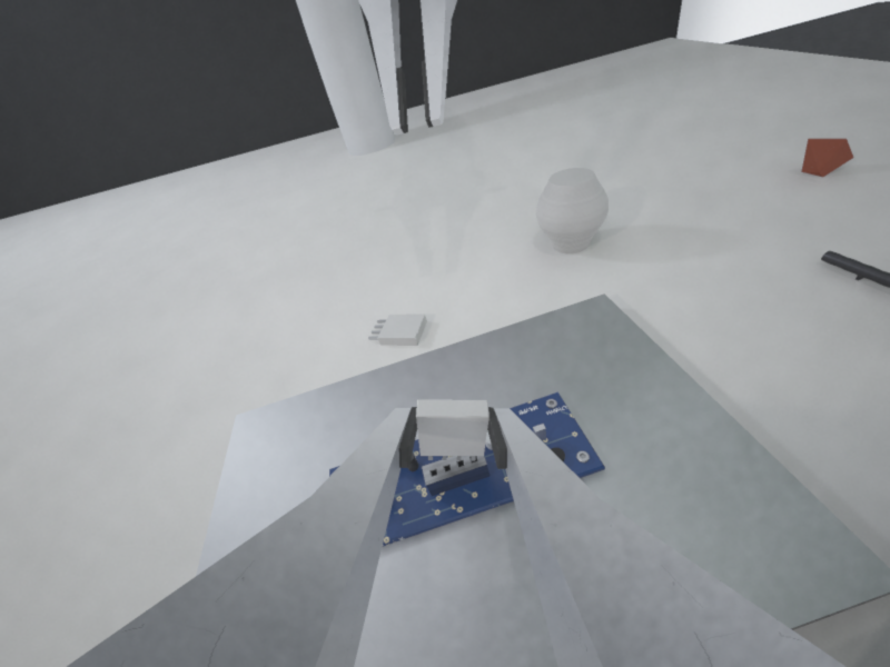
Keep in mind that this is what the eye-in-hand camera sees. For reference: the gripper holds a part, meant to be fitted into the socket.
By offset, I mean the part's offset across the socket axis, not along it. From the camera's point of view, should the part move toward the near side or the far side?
Toward the near side.

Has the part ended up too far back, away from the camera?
Yes

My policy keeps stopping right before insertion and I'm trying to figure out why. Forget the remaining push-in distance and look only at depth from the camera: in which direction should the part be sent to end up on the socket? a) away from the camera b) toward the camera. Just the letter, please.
b

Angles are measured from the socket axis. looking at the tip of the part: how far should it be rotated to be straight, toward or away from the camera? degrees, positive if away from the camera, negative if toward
-7.4°

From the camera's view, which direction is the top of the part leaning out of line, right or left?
Right

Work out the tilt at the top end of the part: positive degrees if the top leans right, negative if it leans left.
+10.2°

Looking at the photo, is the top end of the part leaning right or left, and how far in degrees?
Right, 10.2°

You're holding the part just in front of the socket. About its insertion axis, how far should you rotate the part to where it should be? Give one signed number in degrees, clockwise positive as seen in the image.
-14.6°

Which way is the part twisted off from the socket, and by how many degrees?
Clockwise, 14.6°
